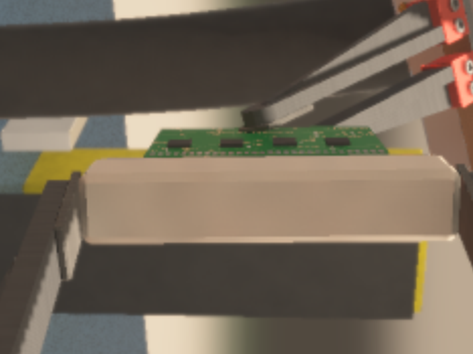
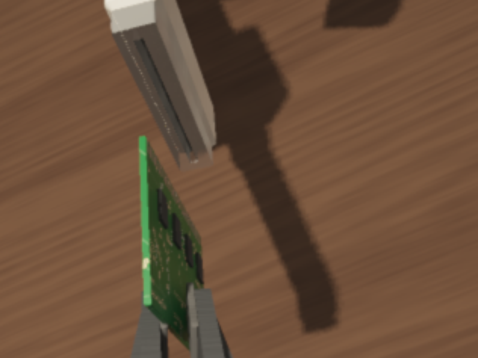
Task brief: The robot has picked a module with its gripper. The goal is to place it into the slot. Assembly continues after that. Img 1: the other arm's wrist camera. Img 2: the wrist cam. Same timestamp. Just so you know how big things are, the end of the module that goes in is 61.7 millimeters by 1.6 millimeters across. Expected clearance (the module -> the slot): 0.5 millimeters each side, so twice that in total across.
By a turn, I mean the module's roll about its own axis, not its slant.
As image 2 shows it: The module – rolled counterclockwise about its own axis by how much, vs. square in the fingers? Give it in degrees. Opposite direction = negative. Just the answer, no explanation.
15
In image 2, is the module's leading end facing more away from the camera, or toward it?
away
